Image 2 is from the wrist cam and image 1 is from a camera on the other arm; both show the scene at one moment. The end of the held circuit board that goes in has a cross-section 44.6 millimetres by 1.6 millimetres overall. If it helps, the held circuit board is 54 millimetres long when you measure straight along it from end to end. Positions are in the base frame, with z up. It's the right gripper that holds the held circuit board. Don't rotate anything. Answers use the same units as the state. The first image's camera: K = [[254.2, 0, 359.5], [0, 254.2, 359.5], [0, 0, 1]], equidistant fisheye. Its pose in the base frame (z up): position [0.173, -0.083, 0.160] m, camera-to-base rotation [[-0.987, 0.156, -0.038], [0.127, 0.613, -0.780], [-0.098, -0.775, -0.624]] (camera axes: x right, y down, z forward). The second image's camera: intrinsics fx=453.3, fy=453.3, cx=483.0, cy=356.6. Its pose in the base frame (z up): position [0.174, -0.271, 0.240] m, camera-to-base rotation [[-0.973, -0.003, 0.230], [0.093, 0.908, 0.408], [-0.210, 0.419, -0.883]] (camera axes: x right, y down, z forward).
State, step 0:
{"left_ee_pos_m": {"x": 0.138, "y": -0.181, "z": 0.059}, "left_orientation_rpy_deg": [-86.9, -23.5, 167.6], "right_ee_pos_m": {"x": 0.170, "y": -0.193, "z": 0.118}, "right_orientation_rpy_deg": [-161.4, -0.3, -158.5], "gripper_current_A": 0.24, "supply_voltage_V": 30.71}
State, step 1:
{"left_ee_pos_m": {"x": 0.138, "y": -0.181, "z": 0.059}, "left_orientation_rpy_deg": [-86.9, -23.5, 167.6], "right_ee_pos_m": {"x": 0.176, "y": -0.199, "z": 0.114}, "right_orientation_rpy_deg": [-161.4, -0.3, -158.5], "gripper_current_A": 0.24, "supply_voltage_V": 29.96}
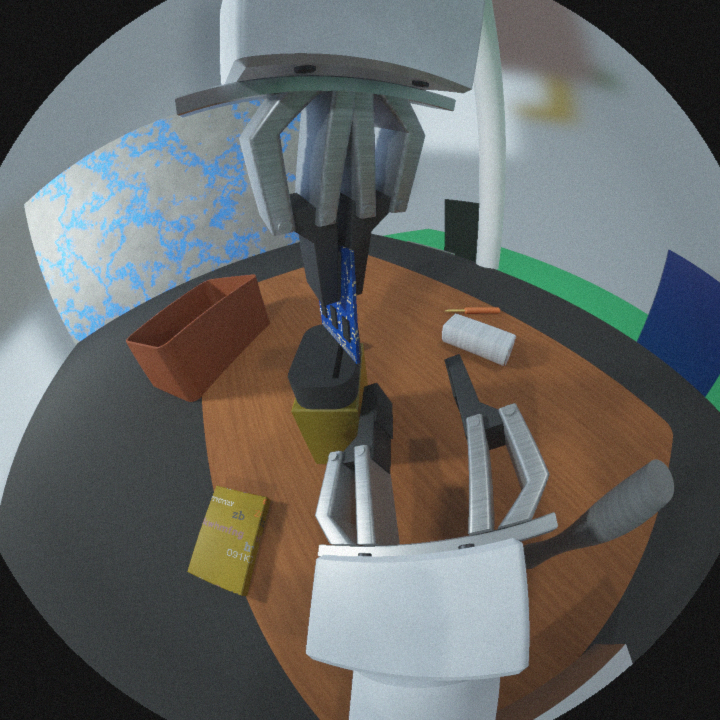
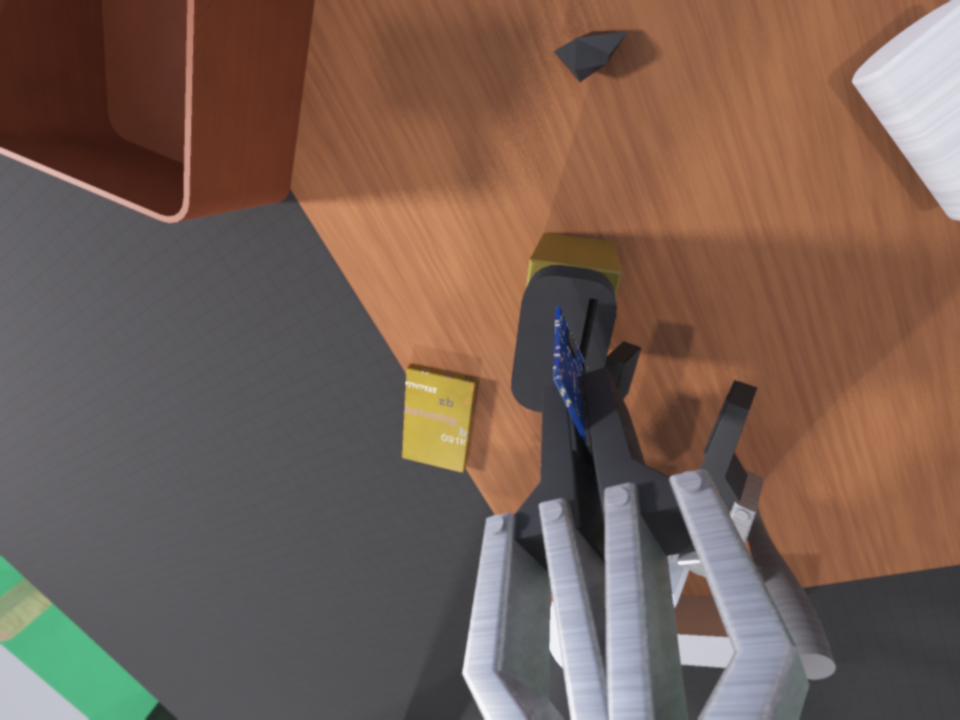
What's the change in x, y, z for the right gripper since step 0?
{"x": 0.006, "y": -0.006, "z": -0.004}

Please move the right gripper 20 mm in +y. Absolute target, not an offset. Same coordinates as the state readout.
{"x": 0.176, "y": -0.179, "z": 0.114}
